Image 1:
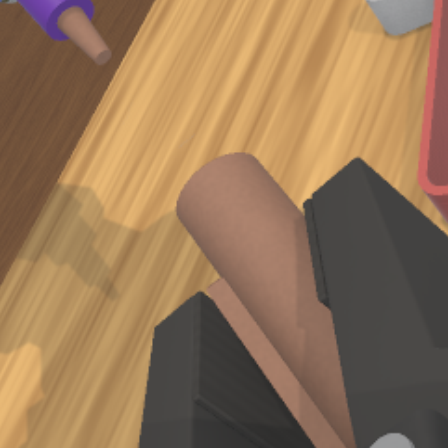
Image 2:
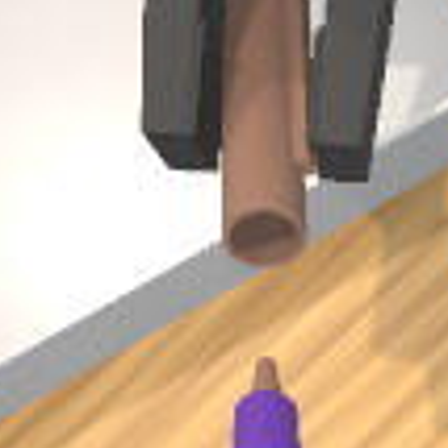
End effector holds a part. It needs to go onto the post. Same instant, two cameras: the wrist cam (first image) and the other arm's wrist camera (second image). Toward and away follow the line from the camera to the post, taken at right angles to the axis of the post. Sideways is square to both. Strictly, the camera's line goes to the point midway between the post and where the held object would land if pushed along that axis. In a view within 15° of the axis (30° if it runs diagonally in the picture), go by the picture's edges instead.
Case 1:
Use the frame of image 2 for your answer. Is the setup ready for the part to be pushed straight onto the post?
Not yet. Swing the part's tail end 8.2 degrees further from the camera, pivoting on its leading end. Then slide it straight on.
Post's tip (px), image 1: [103, 57]
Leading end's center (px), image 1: [217, 188]
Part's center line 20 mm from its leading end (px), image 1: [307, 304]
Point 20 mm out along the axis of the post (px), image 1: [184, 151]
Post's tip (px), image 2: [266, 364]
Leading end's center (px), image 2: [264, 238]
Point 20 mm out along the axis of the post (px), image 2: [265, 270]
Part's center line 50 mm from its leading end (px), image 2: [259, 26]
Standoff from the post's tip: 27.4 mm
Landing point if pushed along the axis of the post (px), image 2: [264, 363]
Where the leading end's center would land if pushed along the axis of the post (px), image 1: [103, 56]
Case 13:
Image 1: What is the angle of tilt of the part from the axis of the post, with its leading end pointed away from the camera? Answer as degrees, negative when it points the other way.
7.9
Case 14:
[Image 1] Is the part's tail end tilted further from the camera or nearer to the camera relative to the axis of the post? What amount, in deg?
Nearer, 7.9 degrees
